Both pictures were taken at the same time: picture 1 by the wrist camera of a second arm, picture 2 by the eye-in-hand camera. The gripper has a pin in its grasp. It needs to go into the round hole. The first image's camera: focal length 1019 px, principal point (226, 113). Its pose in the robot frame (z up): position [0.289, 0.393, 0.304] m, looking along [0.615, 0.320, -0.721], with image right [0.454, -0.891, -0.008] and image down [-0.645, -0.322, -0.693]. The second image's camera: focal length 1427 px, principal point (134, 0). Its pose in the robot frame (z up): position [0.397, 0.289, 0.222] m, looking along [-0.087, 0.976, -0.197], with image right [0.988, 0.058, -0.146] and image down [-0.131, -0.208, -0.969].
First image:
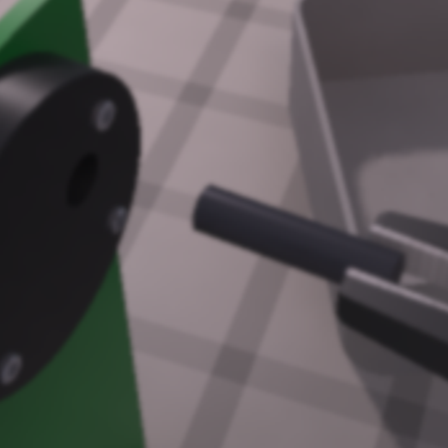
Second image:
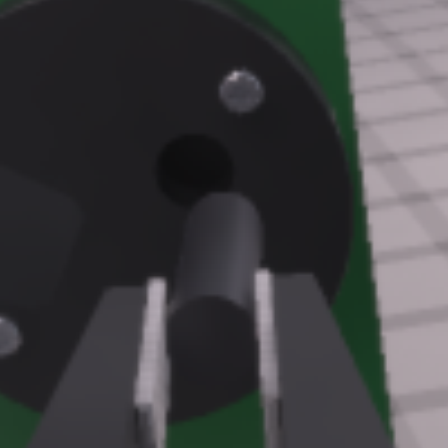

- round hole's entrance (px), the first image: (82, 180)
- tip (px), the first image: (204, 207)
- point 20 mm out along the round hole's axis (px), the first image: (177, 218)
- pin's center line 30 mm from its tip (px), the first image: (359, 264)
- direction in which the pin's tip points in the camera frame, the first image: [-0.88, -0.28, 0.39]
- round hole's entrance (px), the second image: (194, 171)
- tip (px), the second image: (224, 228)
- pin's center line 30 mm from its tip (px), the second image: (214, 316)
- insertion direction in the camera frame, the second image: [0.06, -0.21, 0.98]
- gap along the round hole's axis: 23.2 mm
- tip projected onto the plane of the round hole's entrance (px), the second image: (223, 165)
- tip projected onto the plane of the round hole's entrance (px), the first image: (94, 164)
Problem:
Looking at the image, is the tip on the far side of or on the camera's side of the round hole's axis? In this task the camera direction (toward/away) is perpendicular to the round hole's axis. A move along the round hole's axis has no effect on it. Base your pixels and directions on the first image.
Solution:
far side
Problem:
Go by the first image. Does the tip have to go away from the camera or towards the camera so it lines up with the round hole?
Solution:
towards
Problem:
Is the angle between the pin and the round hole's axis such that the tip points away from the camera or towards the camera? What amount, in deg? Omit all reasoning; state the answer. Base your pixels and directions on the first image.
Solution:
away, 4.6°
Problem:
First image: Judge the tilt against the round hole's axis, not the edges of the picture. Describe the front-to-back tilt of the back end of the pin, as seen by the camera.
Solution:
Leaning toward the camera
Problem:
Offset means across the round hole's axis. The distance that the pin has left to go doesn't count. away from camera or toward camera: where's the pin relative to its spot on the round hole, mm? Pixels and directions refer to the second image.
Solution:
toward camera, 1.0 mm
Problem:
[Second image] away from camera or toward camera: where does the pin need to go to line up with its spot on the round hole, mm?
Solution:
away from camera, 1.0 mm
